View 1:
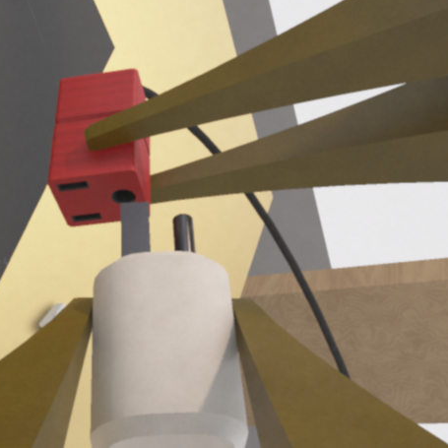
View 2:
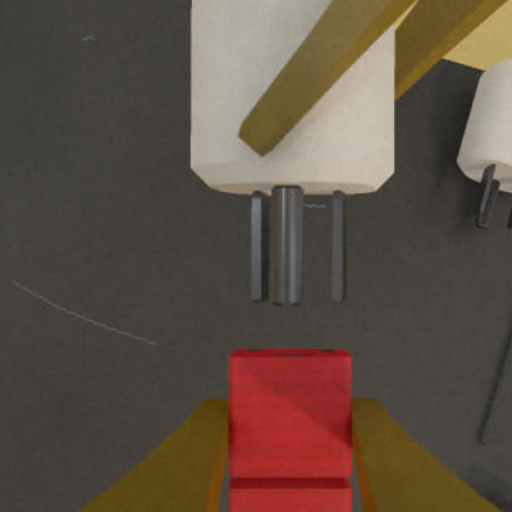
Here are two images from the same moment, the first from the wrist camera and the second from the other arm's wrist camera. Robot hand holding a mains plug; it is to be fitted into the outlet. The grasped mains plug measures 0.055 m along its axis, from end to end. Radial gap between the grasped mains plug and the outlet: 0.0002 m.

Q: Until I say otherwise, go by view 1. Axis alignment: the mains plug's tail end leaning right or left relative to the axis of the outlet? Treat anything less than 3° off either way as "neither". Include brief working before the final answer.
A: Tip at (157, 219)
50 mm back along its center line: (168, 432)
If it were straight, that would be at (159, 433)
The difference has a component of 9.3 px right
At about 5.31 px/mm, that's 9.3 / 5.31 = 1.8 mm
Its tail end leans asin(1.8 / 50) = 2° that way, so its tip points left
Answer: neither
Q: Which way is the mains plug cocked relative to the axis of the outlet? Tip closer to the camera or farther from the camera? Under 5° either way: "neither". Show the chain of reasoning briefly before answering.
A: Tip at (157, 219)
50 mm back along its center line: (168, 432)
If it were straight, that would be at (159, 433)
The difference has a component of 1.1 px closer to the camera
At about 1.94 px/mm, that's 1.1 / 1.94 = 0.6 mm
Its tail end leans asin(0.6 / 50) = 1° that way, so its tip points farther from the camera
Answer: neither
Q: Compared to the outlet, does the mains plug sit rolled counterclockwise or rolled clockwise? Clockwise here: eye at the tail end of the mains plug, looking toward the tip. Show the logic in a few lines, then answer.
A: Across its tip, its midline runs from (122, 220) to (192, 217)
Matched to the outlet, that would run from (123, 224) to (191, 214)
So it's rolled about 10° clockwise
Answer: Clockwise
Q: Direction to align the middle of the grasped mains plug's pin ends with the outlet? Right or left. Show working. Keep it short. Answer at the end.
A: Tip at (157, 219), outlet at (100, 199)
Gap along the axis ≈ 8.3 mm
Pushed straight in, it lands at (157, 191)
Its miss has a component of 56.7 px right
Scale that way ≈ 4.12 px/mm
Offset = 56.7 / 4.12 = 13.8 mm
Answer: Left
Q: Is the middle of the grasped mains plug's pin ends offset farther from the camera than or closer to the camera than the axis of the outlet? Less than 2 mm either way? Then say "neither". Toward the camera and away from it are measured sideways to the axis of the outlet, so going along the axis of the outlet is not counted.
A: Closer
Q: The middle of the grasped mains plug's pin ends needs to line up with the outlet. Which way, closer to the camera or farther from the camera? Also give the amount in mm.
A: Farther, 3.9 mm
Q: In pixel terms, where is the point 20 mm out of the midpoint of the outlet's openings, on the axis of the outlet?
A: (96, 269)
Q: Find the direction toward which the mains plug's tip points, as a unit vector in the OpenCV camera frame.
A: [-0.04, -0.76, 0.65]
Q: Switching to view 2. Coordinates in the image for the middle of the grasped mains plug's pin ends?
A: (294, 303)
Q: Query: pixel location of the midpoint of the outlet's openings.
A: (290, 352)
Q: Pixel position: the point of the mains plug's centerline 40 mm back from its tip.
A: (295, 42)
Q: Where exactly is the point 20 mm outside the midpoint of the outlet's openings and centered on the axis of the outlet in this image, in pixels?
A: (290, 233)
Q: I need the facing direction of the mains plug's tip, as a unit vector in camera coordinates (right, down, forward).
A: [0.00, 1.00, -0.01]
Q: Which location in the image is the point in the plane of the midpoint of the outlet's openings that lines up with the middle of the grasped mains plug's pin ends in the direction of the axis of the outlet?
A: (294, 358)
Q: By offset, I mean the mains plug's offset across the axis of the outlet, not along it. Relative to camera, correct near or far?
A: Far
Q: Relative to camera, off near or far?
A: Near
